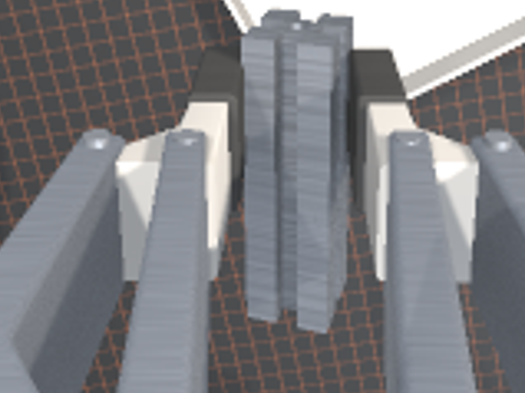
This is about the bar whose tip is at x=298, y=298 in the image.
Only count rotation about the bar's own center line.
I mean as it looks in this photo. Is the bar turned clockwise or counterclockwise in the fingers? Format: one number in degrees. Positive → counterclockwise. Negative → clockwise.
-16.6
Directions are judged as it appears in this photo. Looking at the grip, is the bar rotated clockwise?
Yes
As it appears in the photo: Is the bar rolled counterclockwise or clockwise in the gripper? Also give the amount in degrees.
Clockwise, 16.6°
